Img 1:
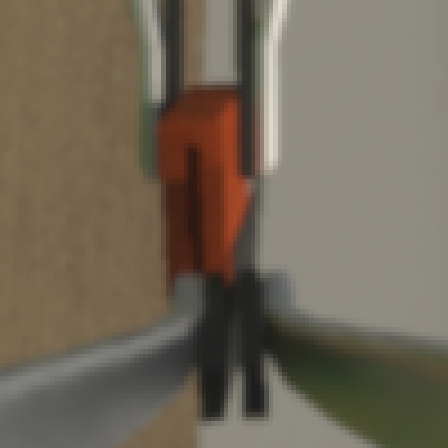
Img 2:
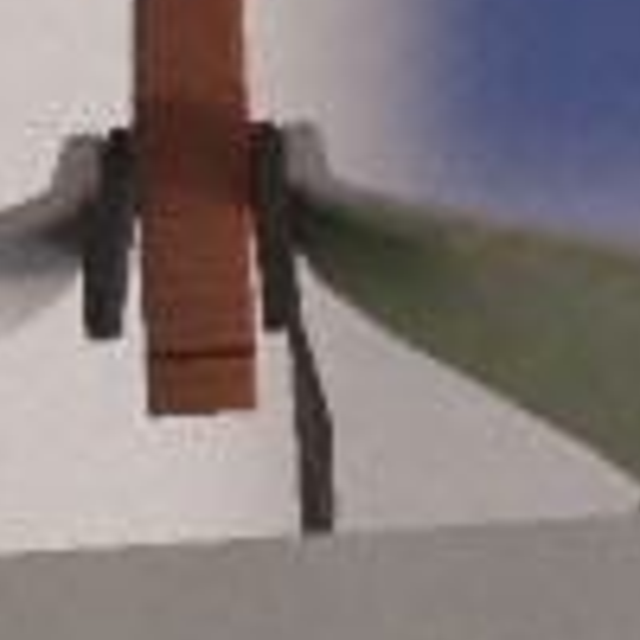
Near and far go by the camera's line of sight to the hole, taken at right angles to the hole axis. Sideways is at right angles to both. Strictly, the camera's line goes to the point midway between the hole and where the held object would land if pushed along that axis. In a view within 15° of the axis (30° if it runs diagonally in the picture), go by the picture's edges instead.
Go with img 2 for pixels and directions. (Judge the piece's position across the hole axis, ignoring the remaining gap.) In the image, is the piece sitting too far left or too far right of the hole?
Right
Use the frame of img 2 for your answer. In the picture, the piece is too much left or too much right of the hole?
Too much right
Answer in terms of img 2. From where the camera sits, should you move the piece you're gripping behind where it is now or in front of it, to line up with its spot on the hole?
In front
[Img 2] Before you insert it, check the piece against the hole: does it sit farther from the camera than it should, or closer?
Farther
